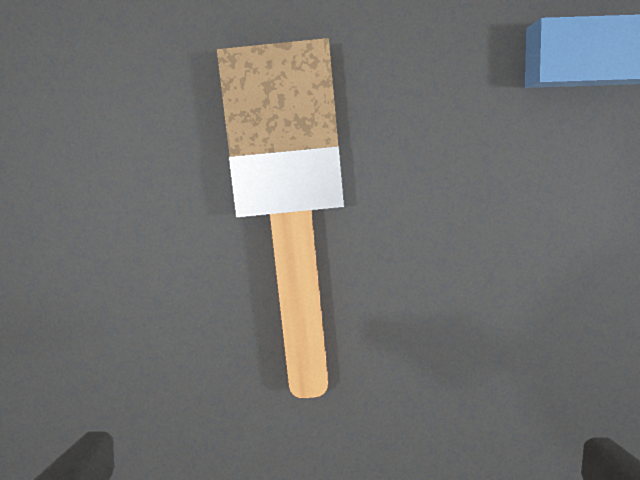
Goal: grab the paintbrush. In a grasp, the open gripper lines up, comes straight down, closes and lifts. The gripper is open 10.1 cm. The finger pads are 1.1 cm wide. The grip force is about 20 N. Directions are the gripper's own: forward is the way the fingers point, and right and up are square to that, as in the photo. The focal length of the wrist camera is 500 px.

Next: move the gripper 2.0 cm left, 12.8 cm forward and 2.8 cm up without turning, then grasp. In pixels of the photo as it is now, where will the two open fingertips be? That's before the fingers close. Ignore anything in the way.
[179, 237] and [398, 240]

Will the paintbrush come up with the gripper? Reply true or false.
true
